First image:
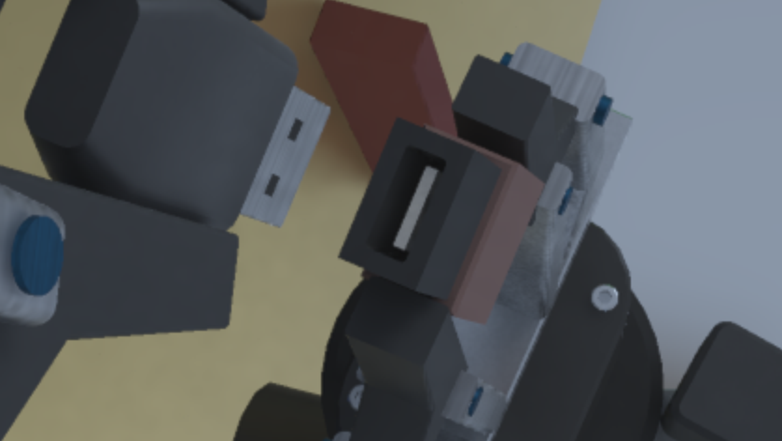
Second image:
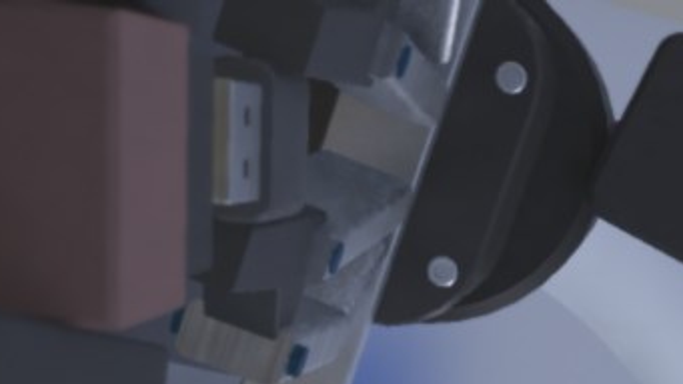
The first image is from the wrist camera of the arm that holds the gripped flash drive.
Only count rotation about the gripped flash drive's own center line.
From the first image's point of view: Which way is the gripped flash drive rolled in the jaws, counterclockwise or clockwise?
Clockwise

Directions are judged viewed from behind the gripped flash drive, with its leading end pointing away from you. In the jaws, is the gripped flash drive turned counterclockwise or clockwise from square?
Clockwise

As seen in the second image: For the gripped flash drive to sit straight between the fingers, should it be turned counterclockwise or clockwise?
Clockwise

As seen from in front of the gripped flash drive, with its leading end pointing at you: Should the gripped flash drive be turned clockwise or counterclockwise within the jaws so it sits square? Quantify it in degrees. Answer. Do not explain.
16° clockwise
